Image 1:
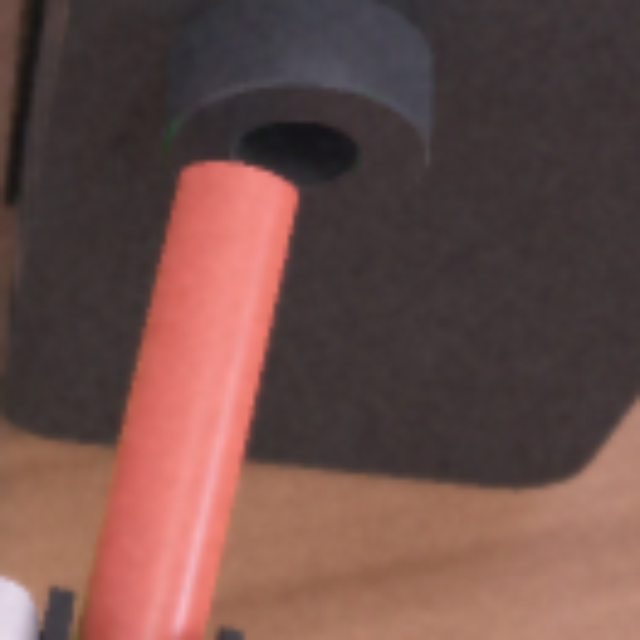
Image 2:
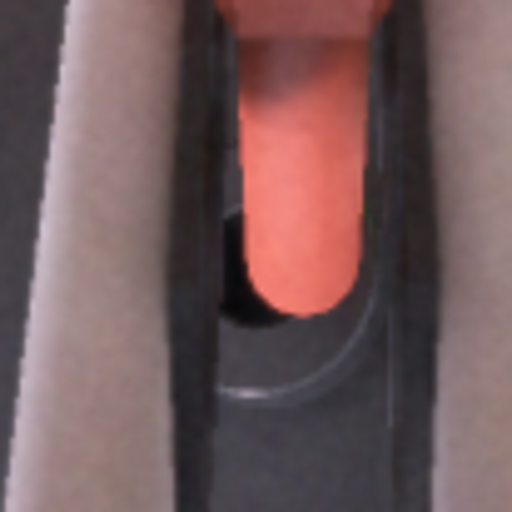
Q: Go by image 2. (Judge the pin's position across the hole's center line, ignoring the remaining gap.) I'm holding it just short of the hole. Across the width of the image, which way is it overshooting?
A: To the right.

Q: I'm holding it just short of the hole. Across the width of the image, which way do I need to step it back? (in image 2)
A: To the left.

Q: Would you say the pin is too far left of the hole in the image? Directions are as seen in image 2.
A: No

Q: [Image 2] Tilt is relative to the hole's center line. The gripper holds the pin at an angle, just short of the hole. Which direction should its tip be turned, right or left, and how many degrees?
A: Right, 8 degrees

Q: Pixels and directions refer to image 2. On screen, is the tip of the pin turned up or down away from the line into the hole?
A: down

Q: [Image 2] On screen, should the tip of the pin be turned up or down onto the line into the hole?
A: up

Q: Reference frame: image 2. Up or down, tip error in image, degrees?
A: Down 11°
